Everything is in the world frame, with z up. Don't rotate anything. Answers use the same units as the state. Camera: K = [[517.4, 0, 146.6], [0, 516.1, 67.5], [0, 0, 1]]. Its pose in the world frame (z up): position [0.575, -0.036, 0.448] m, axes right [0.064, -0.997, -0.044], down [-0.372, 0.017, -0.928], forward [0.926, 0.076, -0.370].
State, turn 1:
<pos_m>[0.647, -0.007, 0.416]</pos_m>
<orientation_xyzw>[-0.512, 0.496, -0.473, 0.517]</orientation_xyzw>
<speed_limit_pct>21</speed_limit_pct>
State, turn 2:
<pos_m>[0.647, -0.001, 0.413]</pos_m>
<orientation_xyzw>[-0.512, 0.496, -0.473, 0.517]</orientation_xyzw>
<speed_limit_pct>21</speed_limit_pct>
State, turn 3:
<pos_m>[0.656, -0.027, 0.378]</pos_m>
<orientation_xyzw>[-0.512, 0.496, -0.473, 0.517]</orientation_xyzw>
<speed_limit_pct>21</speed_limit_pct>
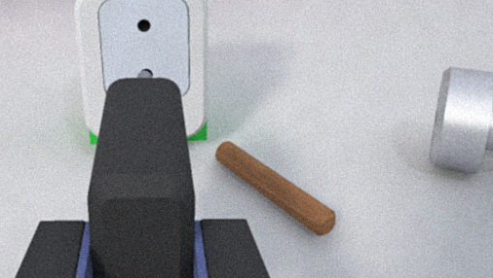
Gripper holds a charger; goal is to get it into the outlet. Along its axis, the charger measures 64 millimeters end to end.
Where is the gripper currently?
[0.656, -0.027, 0.378]

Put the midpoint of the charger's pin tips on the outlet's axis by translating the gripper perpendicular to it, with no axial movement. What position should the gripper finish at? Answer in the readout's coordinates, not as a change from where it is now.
[0.656, -0.027, 0.381]

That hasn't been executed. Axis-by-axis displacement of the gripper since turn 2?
[0.009, -0.026, -0.035]

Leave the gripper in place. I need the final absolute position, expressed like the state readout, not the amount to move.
[0.656, -0.027, 0.378]
